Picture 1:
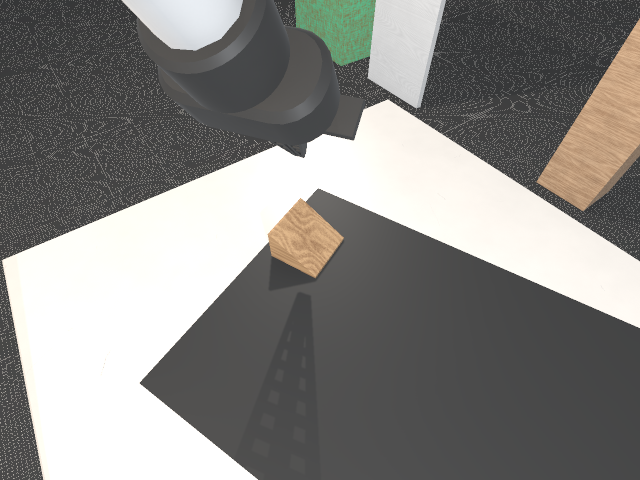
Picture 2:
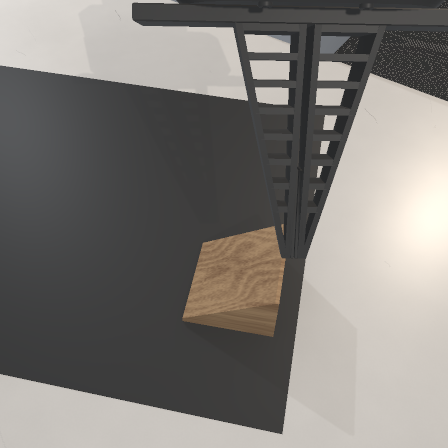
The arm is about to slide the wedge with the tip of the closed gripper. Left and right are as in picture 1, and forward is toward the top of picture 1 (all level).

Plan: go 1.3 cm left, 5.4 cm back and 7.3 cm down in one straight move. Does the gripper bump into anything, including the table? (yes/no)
yes
